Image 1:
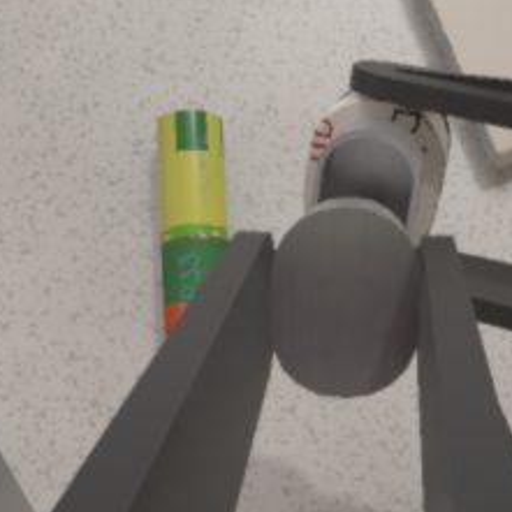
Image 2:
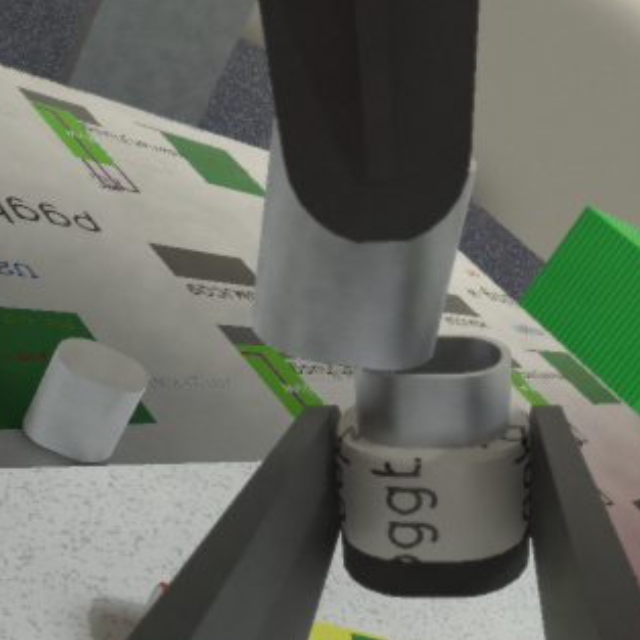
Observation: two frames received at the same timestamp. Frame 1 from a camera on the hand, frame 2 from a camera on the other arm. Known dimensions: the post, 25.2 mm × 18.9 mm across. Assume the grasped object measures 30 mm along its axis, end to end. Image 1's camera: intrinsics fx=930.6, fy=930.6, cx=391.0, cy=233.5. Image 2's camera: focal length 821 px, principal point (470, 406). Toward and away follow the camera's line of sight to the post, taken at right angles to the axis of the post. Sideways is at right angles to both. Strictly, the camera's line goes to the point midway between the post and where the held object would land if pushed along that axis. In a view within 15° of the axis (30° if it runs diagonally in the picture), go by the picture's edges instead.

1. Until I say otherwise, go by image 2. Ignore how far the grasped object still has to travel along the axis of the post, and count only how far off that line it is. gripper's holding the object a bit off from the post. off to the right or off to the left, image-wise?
to the left
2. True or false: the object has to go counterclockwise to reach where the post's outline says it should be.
False.
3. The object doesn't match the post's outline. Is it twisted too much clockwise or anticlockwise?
anticlockwise
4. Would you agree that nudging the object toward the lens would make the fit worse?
No
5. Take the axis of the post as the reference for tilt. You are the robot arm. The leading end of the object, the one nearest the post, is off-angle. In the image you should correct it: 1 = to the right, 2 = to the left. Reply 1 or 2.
1
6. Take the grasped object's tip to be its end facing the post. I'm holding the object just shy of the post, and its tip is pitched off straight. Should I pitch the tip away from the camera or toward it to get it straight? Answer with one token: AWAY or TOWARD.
TOWARD
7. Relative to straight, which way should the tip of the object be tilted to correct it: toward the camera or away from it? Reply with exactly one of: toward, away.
toward
